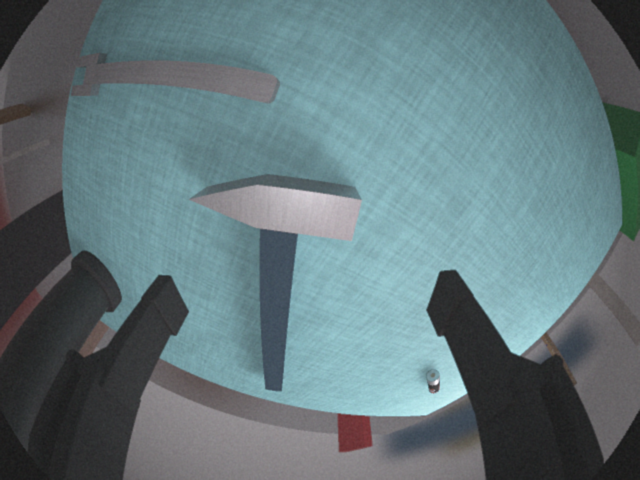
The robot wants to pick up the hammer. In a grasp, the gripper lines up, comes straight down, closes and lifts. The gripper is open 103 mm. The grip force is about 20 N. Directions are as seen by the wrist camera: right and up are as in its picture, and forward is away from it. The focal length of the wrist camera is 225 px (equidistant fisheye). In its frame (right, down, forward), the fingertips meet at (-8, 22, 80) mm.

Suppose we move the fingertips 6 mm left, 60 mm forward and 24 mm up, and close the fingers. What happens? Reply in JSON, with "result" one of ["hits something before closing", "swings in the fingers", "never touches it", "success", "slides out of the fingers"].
{"result": "success"}
